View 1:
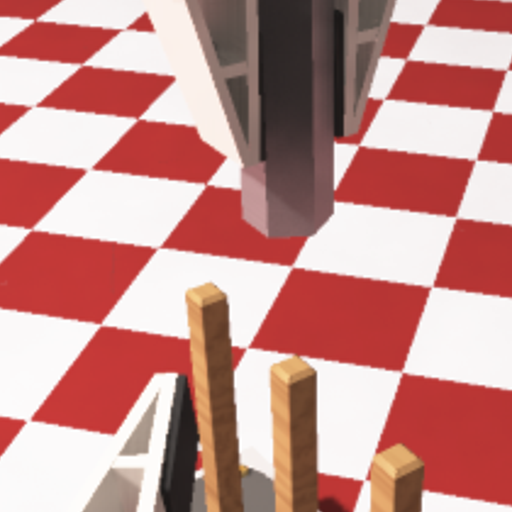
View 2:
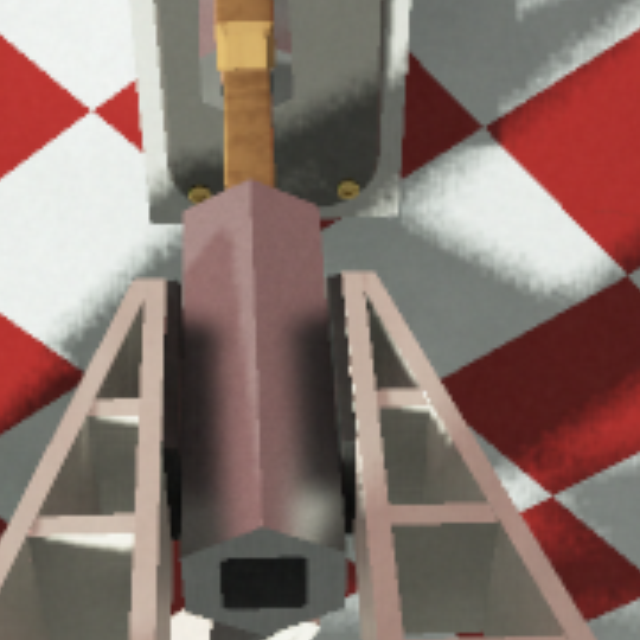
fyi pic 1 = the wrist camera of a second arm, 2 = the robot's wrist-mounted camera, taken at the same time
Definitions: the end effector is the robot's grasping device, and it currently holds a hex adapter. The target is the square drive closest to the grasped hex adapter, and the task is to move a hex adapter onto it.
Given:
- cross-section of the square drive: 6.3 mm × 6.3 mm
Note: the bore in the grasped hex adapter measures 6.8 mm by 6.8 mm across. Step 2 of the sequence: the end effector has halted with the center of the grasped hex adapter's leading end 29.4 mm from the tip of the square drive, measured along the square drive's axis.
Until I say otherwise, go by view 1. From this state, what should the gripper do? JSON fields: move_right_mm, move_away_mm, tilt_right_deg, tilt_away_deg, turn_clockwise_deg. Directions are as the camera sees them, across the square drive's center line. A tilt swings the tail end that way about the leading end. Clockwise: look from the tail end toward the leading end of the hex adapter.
{"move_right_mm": 0.0, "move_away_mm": 0.0, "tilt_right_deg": 0, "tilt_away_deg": 0, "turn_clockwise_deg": 0}

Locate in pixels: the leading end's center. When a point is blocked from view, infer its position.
(288, 218)

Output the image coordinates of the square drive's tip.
(292, 365)

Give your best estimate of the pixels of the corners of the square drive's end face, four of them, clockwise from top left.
(272, 363), (296, 352), (313, 367), (288, 377)

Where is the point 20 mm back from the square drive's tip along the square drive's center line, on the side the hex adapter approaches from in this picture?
(289, 268)

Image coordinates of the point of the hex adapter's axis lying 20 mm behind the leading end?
(284, 98)

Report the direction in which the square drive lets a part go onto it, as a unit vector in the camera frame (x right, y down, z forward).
[-0.01, 0.78, 0.63]

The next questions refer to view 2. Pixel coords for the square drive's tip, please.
(245, 51)

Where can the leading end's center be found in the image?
(252, 235)

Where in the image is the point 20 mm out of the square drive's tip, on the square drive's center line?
(249, 170)

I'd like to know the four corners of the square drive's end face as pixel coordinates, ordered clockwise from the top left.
(220, 32), (269, 30), (270, 70), (222, 71)

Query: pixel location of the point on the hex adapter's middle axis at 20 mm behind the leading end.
(257, 391)

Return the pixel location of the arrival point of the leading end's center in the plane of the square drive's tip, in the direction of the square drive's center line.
(245, 51)

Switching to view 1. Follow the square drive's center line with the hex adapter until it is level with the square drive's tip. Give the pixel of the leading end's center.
(292, 365)
